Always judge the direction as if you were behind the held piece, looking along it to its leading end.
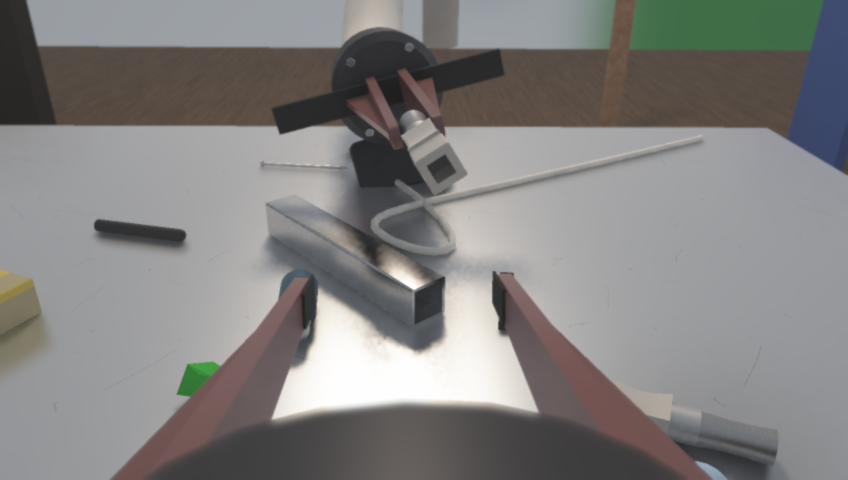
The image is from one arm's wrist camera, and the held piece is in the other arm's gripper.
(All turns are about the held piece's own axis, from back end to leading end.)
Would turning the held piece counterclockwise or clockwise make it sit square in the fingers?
Counterclockwise

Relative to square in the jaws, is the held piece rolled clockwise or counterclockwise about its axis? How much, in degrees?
18° clockwise
